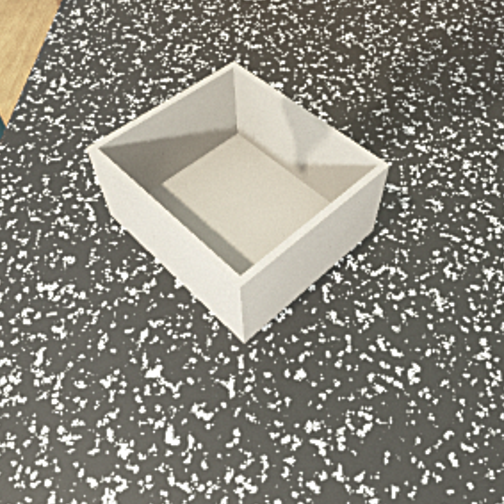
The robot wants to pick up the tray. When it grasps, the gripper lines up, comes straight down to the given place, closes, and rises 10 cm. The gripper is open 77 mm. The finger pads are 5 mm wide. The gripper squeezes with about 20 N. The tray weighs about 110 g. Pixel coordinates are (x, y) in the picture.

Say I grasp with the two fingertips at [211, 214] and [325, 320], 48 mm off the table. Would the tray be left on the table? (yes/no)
no
